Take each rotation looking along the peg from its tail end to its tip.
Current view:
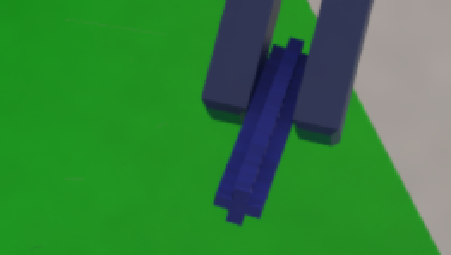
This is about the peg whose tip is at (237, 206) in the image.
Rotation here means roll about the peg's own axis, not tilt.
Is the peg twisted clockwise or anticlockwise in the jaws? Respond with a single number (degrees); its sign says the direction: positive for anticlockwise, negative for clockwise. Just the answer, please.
4
